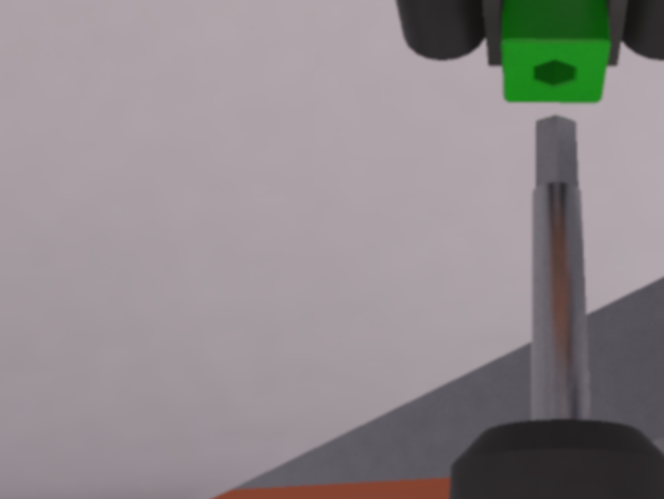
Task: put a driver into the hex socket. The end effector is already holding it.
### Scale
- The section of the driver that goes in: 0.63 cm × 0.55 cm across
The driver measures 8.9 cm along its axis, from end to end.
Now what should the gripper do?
It's lined up and straight, so push it straight in.

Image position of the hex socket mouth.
[554, 74]

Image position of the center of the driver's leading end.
[555, 125]

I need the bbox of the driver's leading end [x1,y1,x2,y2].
[535, 113, 575, 136]

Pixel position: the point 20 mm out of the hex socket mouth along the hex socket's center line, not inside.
[557, 205]

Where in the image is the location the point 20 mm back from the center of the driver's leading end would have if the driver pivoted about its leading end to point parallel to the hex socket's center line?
[558, 270]

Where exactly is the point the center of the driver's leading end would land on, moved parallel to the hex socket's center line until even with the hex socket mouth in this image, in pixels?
[554, 74]
